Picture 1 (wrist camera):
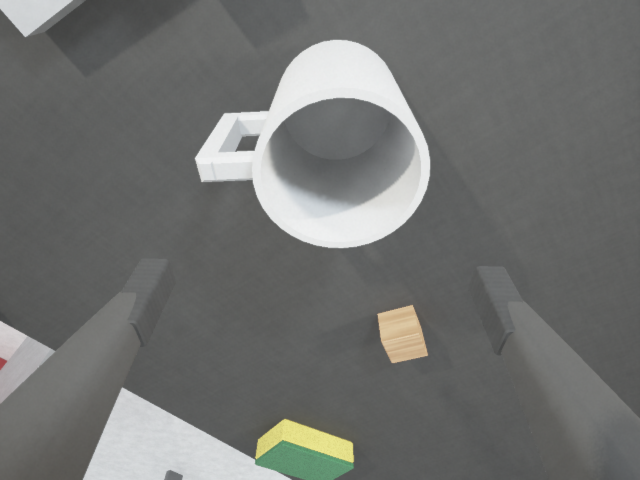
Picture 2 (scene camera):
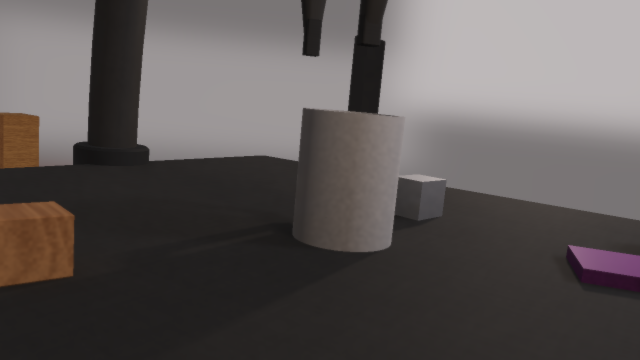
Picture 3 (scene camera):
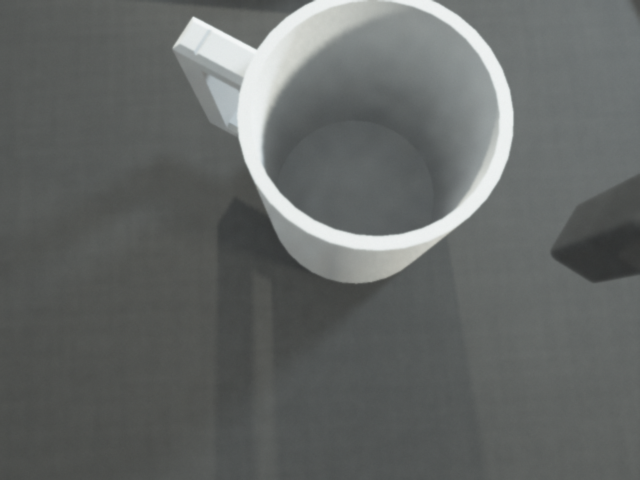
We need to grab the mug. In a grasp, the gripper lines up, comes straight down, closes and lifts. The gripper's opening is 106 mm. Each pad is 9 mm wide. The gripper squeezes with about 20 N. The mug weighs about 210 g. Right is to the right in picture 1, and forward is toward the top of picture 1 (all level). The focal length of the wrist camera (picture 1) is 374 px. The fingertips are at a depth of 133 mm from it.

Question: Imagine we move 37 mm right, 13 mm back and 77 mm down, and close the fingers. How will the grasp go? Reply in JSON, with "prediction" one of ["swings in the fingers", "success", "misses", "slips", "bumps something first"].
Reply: {"prediction": "bumps something first"}
